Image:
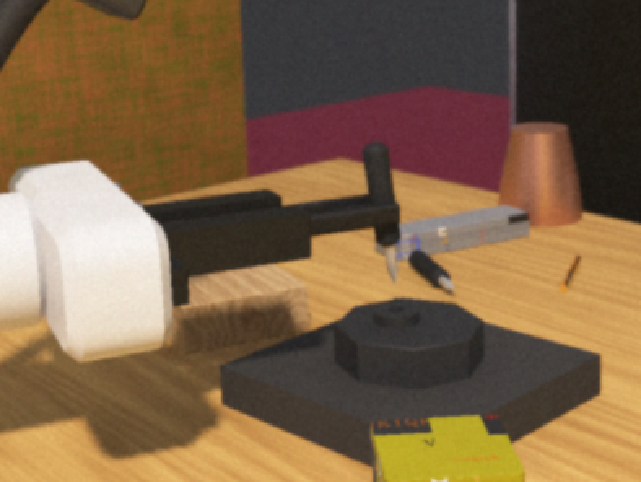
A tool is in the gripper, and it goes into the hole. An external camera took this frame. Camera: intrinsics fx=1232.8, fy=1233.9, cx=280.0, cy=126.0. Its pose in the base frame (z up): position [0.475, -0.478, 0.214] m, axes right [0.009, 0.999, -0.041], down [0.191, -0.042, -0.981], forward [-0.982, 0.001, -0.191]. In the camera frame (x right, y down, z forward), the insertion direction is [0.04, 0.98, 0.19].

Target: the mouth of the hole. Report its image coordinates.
(396, 309)

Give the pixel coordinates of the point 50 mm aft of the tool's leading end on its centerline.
(377, 168)

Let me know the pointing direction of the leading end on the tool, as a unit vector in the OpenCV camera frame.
[0.16, 0.96, 0.23]

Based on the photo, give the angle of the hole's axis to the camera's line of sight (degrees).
70°

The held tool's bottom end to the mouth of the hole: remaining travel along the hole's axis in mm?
12 mm

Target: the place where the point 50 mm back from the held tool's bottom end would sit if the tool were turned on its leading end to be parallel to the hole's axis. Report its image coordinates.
(392, 165)

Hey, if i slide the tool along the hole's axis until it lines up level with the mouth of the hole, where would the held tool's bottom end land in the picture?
(395, 310)

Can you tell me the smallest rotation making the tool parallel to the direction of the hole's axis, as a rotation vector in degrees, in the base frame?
[-7, -2, 0]

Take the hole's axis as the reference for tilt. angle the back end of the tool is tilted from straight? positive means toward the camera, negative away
+3°

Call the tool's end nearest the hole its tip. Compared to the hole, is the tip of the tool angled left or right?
Right.

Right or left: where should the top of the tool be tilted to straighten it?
right

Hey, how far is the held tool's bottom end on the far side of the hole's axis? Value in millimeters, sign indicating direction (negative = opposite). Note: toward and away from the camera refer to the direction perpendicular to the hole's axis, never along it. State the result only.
-1
